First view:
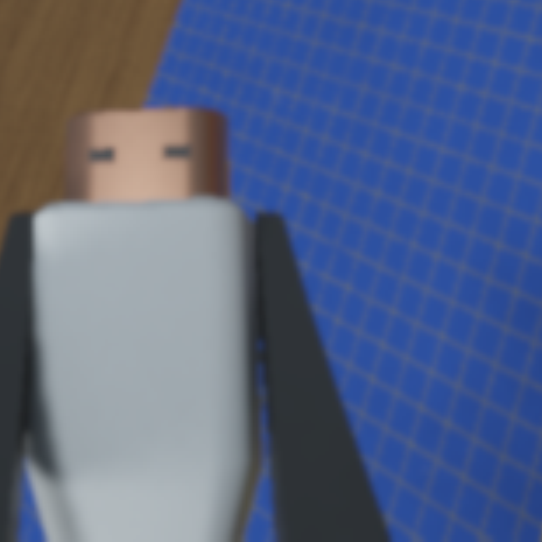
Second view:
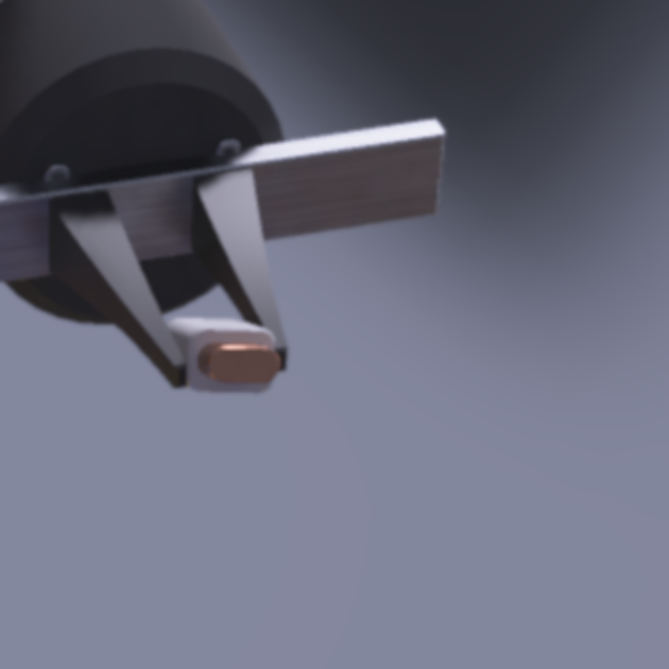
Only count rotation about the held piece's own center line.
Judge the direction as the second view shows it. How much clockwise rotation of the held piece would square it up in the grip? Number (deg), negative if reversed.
-11
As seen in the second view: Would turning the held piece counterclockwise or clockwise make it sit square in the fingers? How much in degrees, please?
Counterclockwise, 11 deg
